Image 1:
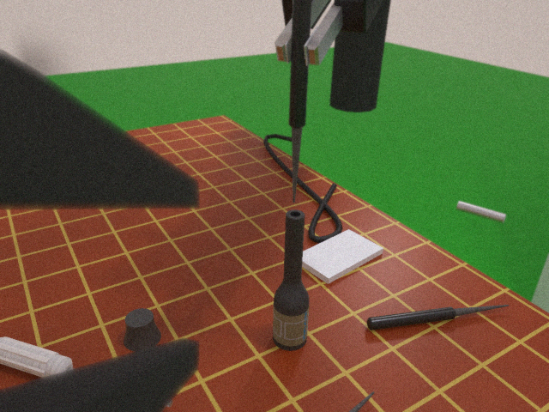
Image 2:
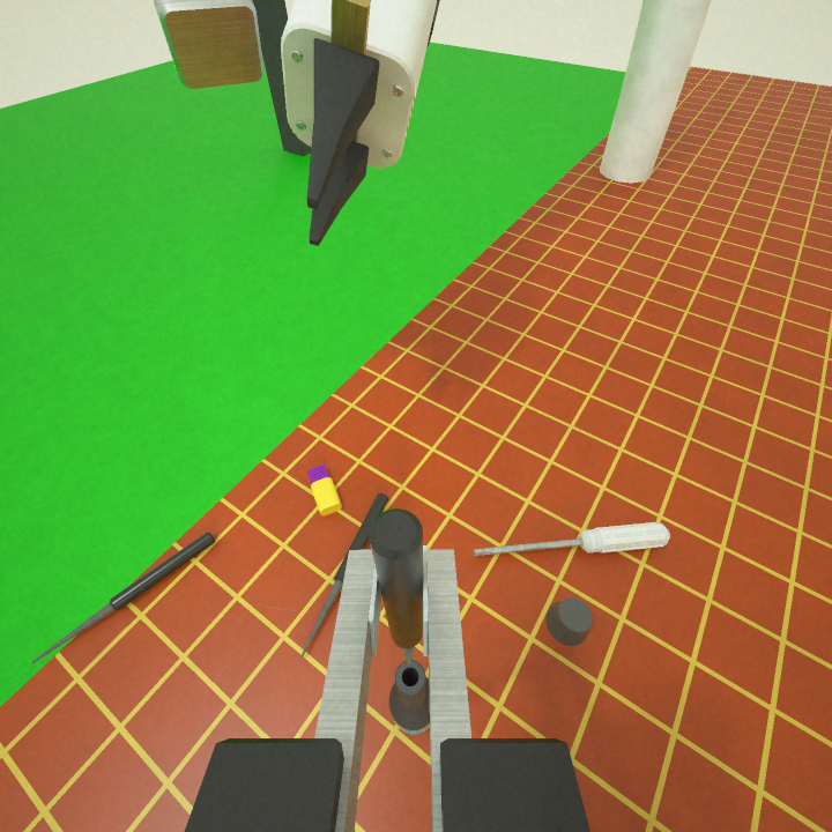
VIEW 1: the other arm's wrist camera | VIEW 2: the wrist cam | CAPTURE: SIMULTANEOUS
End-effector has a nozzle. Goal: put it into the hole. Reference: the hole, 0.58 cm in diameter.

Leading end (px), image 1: [293, 202]
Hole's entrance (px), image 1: [295, 214]
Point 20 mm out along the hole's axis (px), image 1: [296, 180]
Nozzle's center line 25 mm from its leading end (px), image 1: [295, 158]
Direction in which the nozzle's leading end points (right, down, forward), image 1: [-0.02, 0.88, 0.48]
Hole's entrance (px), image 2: [410, 676]
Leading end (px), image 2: [410, 664]
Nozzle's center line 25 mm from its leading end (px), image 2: [408, 646]
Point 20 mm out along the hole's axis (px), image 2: [408, 665]
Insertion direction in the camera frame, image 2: [0.01, 0.63, 0.78]
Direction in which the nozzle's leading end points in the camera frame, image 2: [0.01, 0.63, 0.78]
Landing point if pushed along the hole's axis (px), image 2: [410, 668]
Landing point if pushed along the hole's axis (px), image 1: [293, 215]
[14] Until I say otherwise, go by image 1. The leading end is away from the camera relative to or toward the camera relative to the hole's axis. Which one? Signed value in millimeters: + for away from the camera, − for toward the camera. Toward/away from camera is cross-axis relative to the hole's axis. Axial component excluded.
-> -2
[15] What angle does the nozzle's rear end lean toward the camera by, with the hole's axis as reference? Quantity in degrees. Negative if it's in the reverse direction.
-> 0
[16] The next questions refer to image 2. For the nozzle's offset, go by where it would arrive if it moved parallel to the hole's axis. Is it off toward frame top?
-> Yes
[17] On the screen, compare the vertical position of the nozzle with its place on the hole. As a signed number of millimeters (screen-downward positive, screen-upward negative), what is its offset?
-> -2 mm
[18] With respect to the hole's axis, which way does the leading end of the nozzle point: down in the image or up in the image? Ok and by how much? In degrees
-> 0 degrees
